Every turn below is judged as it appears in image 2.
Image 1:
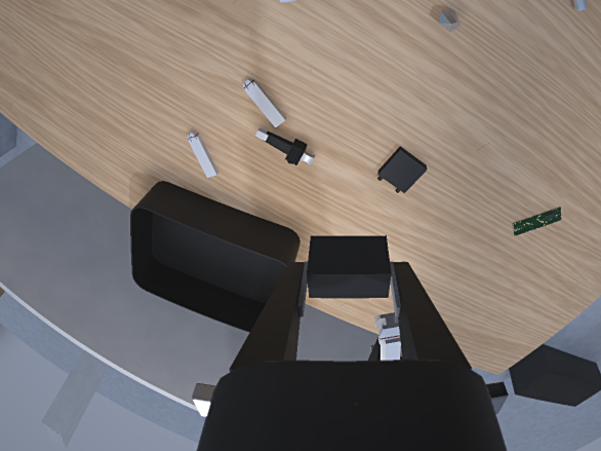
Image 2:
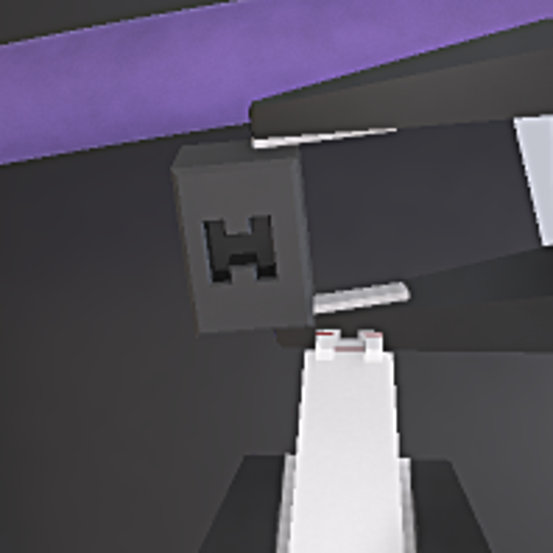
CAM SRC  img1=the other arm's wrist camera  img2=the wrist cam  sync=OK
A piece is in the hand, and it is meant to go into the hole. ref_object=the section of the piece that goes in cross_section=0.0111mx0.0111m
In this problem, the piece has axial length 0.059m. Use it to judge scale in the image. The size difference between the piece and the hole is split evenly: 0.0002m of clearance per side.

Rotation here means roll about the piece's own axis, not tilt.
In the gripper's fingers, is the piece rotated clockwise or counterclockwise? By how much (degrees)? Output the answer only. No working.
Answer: 0 deg

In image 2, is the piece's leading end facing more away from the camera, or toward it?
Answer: Away
